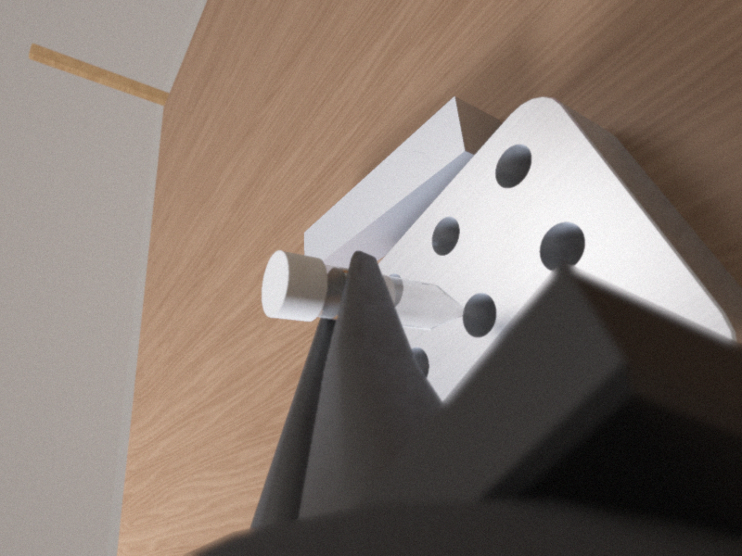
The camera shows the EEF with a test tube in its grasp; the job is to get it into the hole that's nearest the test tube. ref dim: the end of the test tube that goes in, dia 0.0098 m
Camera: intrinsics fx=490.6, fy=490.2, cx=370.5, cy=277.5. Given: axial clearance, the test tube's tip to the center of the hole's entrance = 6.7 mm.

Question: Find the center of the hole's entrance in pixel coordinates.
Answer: (478, 315)

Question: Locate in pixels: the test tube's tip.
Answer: (460, 311)

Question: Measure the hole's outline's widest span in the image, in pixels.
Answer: 45 px

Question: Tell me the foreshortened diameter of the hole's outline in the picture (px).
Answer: 34 px

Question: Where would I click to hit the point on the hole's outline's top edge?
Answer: (483, 292)

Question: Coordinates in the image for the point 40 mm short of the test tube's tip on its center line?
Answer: (295, 286)

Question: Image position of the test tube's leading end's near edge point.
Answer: (464, 312)

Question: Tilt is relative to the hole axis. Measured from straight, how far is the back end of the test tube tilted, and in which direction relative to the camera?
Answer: 2°, away from the camera

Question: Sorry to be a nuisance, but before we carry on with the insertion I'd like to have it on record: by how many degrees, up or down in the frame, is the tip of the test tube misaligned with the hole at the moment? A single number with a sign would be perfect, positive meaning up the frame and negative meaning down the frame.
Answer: +2°

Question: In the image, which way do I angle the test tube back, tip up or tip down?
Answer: Tip down

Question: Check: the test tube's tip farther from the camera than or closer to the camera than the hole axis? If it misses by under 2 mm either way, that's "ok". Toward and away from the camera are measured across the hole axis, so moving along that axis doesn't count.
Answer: ok

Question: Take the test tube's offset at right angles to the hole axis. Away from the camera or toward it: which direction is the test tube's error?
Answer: Toward the camera.

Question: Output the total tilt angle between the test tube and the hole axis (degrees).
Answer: 2 degrees
